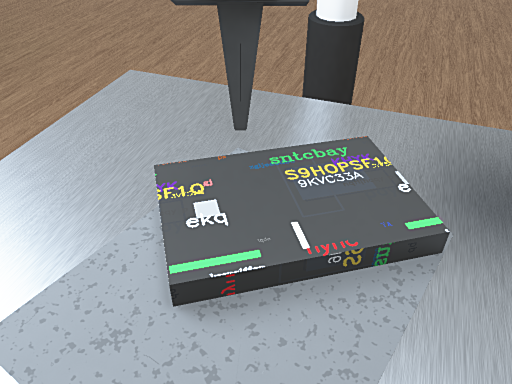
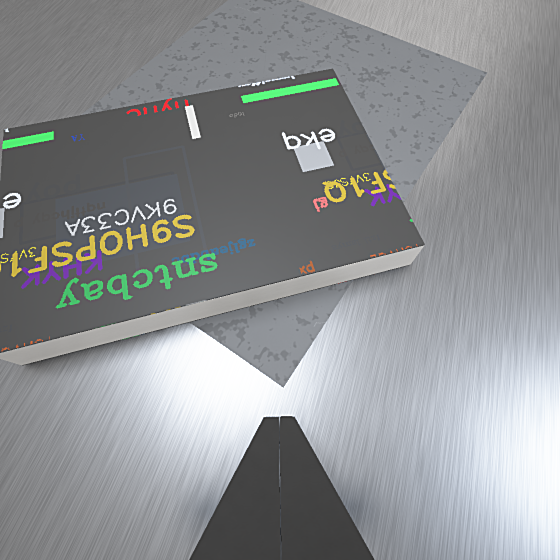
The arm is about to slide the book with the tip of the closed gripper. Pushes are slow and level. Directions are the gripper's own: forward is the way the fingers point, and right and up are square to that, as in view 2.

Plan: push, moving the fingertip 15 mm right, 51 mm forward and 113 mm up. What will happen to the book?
It slides, and turns counterclockwise by about 30° (seen from above).
